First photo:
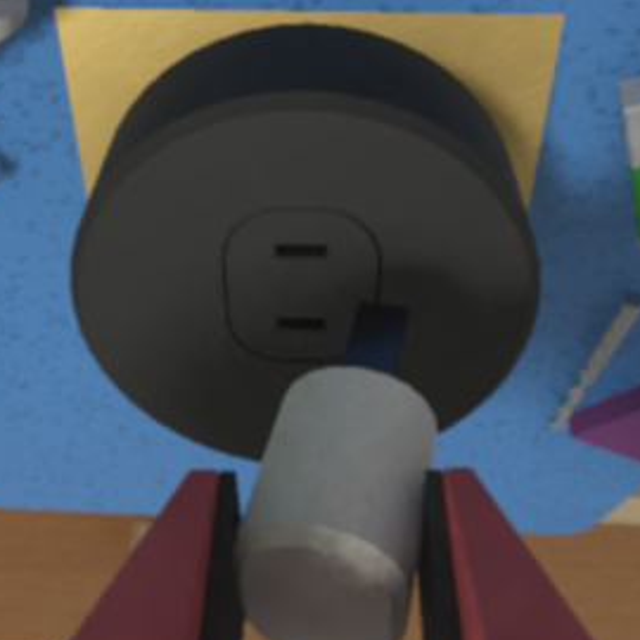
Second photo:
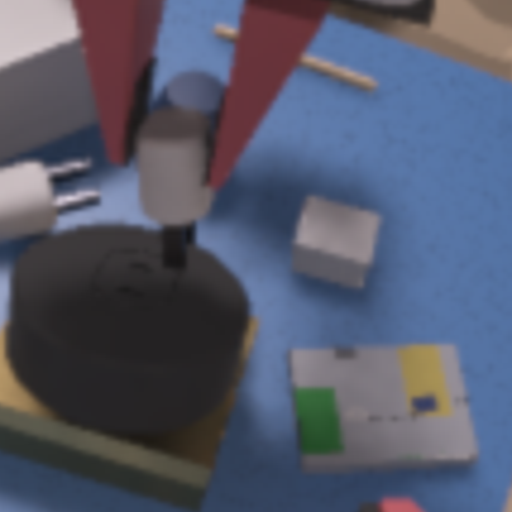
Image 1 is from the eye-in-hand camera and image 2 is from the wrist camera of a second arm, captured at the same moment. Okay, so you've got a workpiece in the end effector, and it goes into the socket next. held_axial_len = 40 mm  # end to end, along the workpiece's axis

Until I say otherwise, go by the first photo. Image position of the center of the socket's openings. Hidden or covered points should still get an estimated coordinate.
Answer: (301, 290)

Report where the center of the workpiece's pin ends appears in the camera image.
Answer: (383, 344)

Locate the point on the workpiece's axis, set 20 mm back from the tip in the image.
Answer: (353, 459)

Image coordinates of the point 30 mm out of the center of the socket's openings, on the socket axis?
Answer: (295, 449)

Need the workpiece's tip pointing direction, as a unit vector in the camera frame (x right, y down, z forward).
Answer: [0.23, -0.65, 0.72]

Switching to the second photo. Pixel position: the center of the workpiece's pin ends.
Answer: (180, 255)

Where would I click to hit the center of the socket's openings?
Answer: (136, 277)

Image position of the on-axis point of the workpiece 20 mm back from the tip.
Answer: (176, 191)

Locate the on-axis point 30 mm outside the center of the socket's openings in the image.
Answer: (152, 185)

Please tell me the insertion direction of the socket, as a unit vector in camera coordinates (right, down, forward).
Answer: [-0.14, 0.77, 0.63]

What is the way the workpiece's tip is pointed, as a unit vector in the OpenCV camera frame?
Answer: [0.08, 0.79, 0.61]

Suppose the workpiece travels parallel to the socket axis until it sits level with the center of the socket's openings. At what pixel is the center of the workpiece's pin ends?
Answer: (173, 288)

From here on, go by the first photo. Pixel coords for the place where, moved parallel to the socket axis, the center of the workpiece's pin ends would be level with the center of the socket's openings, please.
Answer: (379, 291)

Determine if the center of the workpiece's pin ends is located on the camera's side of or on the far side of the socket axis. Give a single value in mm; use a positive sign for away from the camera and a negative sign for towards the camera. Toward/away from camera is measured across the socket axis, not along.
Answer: 1

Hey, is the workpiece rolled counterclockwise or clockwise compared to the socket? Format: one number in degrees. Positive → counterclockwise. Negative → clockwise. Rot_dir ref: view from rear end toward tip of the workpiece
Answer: 2

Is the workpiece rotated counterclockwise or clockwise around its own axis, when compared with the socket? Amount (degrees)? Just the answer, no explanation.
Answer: 2 degrees counterclockwise

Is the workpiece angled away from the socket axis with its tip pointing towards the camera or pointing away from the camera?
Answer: Towards

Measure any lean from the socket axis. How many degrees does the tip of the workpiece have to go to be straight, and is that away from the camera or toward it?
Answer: 2°, away from the camera

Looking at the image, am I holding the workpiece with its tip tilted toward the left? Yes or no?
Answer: No

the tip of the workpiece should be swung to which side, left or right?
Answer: left
